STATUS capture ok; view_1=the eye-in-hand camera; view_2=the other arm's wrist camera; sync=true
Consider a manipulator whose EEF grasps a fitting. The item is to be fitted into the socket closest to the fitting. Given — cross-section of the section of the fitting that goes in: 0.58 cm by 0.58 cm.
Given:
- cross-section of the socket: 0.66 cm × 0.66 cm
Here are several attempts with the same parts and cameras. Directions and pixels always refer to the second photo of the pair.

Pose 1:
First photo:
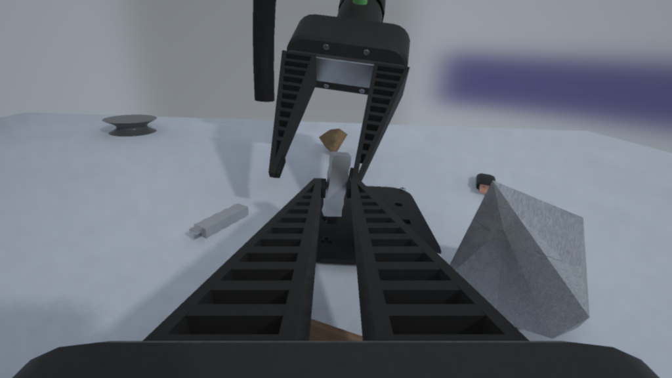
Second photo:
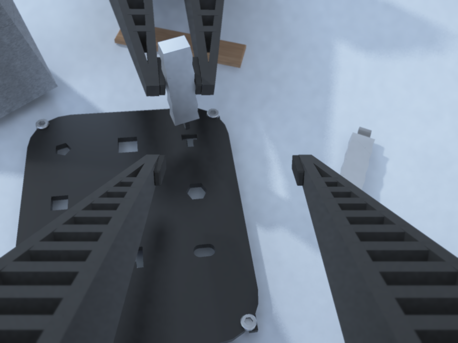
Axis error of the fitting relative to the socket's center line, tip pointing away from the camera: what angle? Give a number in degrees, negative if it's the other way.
-0.5
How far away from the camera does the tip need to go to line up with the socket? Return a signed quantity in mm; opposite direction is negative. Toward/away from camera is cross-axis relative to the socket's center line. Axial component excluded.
+1.4
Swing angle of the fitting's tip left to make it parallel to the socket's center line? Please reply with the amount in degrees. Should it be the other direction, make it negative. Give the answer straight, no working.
+5.4
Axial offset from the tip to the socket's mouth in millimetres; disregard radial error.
11.8 mm

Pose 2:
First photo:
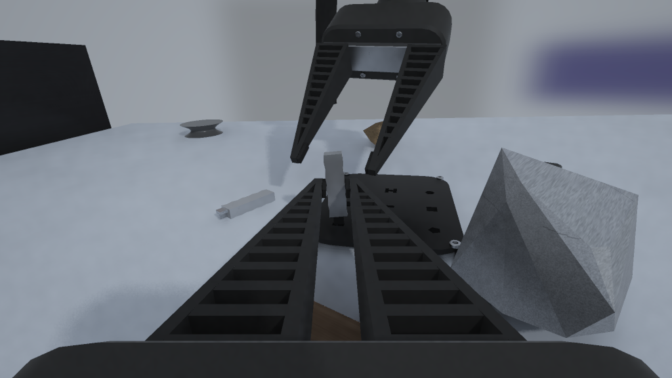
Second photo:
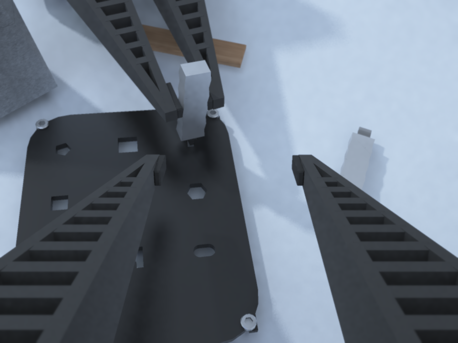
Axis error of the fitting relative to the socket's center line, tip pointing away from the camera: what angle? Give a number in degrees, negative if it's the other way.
-0.3
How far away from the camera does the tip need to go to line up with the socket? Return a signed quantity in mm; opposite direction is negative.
+0.3
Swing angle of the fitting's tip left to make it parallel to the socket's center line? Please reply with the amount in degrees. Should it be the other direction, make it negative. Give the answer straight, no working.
-2.7
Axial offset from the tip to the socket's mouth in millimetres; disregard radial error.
0.3 mm
